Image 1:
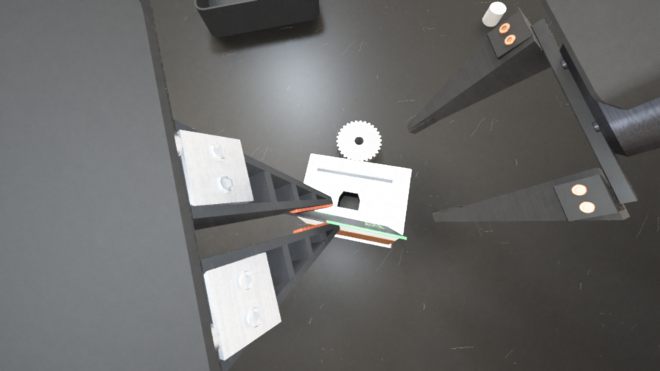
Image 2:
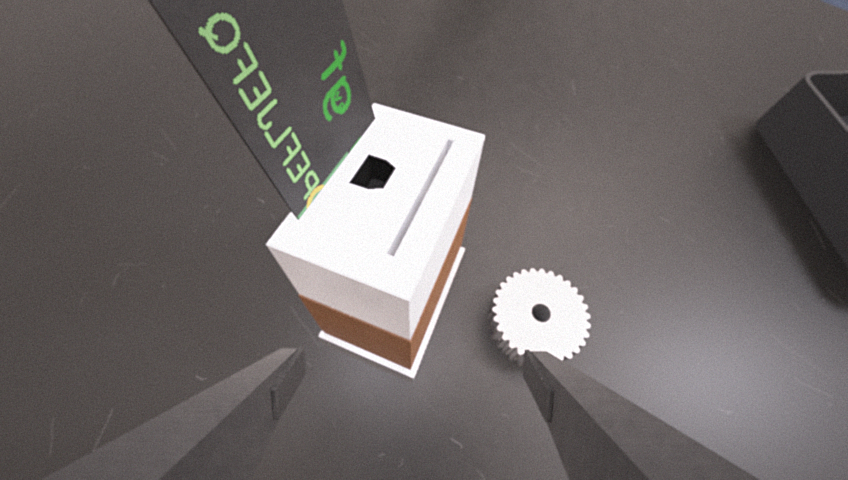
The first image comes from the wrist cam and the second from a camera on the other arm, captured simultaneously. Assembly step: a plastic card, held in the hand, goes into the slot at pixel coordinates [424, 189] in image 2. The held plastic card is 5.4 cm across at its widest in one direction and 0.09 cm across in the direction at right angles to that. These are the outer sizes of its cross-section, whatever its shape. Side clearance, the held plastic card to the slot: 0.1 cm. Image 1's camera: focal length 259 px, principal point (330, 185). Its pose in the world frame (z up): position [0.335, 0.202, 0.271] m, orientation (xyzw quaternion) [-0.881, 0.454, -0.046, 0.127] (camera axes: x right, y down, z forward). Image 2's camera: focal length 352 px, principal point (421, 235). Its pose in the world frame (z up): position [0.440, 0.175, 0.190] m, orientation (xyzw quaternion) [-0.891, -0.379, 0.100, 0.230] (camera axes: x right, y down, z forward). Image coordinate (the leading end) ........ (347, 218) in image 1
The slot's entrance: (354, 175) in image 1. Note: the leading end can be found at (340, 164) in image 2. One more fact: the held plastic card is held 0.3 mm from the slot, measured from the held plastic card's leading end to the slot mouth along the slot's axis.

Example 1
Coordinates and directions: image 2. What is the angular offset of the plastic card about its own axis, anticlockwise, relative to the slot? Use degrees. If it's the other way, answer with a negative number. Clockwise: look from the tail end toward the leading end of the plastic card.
-1
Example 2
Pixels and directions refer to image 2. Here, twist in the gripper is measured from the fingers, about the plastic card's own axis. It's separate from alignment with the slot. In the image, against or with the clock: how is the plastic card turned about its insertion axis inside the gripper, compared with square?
with the clock
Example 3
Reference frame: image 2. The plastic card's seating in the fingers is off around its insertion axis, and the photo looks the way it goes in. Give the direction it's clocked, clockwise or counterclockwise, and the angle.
clockwise, 27°
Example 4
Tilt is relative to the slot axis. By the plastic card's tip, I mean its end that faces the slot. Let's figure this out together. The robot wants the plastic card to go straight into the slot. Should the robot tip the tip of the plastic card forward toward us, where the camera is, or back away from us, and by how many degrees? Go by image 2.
Back away from us, 5 degrees.
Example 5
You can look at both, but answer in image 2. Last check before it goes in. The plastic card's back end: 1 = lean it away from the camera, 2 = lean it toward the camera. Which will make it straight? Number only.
2
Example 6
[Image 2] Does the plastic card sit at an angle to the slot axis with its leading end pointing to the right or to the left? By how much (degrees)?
Right, 9°
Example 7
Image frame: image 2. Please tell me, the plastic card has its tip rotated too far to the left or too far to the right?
Too far to the right.
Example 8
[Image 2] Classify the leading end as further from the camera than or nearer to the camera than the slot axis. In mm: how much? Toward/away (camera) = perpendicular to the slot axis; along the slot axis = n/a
Further, 14.9 mm
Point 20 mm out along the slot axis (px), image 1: (353, 165)
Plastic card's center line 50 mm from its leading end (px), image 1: (340, 220)
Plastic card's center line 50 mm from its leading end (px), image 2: (275, 12)
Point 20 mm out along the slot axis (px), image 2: (426, 145)
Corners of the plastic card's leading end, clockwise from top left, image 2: (372, 120), (374, 121), (301, 217), (299, 217)
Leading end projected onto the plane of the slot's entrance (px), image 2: (341, 165)
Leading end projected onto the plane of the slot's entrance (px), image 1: (347, 218)
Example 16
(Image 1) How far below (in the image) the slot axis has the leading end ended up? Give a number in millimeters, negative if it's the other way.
31.3
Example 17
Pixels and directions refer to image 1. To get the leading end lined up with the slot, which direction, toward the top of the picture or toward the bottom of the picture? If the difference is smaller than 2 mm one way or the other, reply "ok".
Up
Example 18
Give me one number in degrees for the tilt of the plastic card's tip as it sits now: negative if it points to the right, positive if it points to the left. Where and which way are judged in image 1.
-2°
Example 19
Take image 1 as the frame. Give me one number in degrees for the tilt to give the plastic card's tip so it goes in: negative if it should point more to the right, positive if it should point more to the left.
+2°
